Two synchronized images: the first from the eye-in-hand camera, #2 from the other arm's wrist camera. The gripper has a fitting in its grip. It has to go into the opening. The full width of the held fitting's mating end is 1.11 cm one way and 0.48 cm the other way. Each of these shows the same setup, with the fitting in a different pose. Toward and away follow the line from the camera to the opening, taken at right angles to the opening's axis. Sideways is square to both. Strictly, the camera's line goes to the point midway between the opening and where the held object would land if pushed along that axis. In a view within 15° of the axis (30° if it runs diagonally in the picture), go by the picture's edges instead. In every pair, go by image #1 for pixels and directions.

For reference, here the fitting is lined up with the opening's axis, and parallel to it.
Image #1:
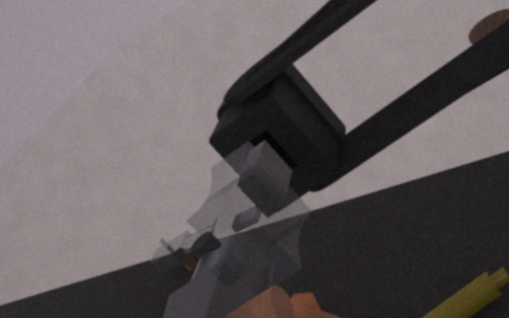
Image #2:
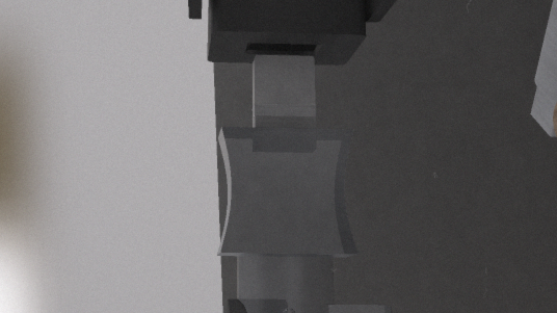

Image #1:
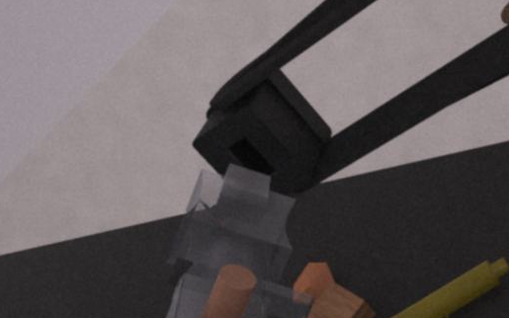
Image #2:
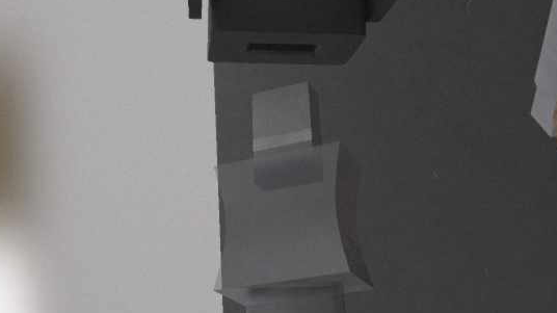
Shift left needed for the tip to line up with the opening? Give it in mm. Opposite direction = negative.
+1

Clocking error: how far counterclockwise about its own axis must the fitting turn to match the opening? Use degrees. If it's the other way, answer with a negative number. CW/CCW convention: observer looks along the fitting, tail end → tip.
-30
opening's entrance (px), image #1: (251, 161)
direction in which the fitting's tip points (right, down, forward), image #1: [-0.09, -0.25, 0.96]
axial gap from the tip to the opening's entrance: 9 mm

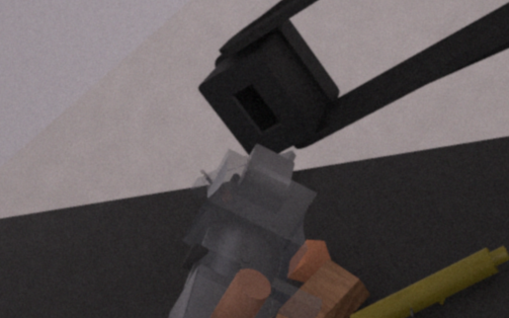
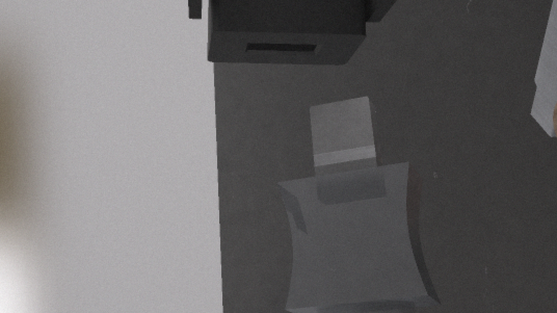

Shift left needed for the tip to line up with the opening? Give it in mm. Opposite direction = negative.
+10

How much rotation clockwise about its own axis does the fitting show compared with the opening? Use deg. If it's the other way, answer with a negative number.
-26
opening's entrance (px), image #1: (256, 110)
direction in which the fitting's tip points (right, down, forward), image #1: [0.00, -0.32, 0.95]
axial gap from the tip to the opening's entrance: 11 mm
